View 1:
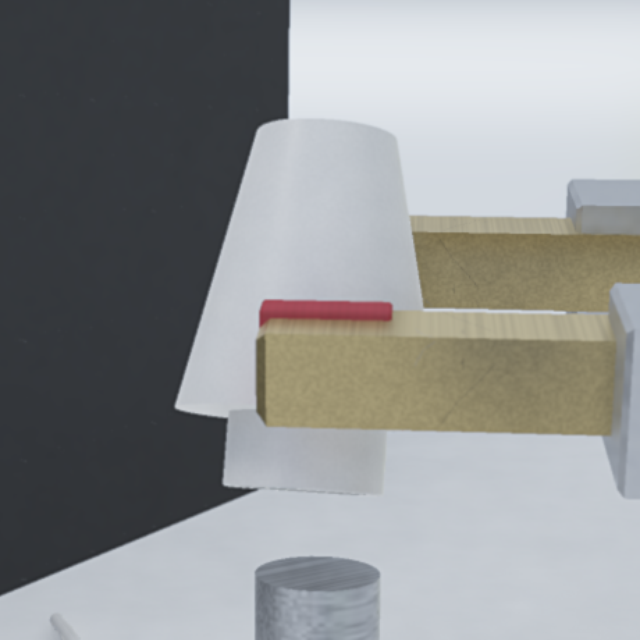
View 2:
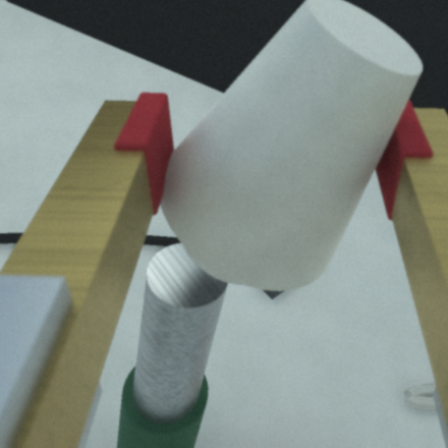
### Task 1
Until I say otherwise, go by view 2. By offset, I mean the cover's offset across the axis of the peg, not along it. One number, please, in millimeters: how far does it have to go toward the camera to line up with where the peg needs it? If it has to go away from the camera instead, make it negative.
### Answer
+4 mm

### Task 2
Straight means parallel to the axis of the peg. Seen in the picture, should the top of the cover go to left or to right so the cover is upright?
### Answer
left

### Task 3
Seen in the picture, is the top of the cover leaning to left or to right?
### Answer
right

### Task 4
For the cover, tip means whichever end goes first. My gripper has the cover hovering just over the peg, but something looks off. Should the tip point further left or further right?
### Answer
Further right.

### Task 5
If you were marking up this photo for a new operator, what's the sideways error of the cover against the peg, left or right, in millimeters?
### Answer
Right, 9 mm

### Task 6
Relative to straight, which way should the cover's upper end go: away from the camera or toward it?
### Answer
Its upper end should go away from the camera.

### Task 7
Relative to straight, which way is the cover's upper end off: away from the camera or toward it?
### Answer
Its upper end is off toward the camera.
